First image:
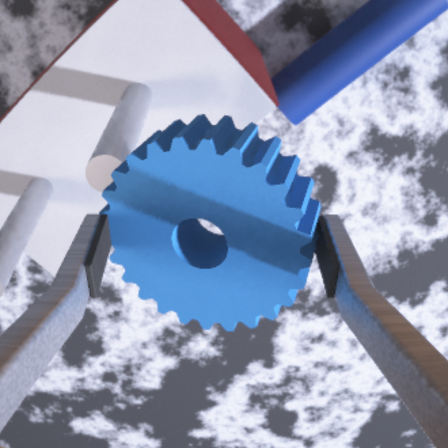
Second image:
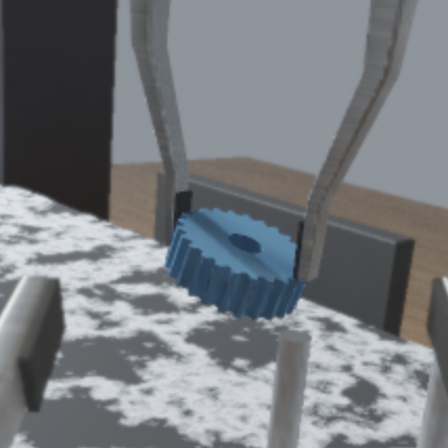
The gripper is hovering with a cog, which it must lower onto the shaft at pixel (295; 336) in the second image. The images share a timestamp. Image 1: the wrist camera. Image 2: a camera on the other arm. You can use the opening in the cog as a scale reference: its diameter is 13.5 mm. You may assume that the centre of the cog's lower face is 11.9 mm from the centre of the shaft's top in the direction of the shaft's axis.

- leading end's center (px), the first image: [219, 211]
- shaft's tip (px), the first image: [106, 174]
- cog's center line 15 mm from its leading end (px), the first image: [200, 242]
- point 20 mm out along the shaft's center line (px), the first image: [91, 211]
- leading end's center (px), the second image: [231, 280]
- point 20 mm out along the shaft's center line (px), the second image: [301, 281]
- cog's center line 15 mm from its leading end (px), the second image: [244, 245]
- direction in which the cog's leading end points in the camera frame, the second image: [-0.34, 0.82, 0.46]
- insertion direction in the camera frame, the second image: [-0.10, 0.94, 0.33]
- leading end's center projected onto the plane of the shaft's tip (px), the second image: [228, 311]
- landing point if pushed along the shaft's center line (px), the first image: [219, 189]
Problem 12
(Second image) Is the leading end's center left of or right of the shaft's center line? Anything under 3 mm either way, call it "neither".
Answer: left
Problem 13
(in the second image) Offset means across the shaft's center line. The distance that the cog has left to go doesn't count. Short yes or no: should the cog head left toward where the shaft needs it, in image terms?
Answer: No
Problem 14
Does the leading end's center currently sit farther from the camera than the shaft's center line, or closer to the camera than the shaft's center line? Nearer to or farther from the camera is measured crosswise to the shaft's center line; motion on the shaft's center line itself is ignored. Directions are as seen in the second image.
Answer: farther
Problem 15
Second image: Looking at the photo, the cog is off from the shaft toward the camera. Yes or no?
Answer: No
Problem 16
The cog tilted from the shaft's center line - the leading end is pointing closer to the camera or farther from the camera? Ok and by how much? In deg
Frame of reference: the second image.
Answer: farther, 9 deg
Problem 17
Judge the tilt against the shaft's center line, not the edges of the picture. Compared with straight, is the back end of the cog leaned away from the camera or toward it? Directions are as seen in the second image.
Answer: Toward the camera
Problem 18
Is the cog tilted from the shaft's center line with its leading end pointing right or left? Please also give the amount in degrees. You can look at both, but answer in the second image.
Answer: left, 15 deg
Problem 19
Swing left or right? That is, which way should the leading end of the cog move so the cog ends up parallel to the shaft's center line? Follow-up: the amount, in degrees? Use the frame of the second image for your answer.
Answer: right, 15 deg
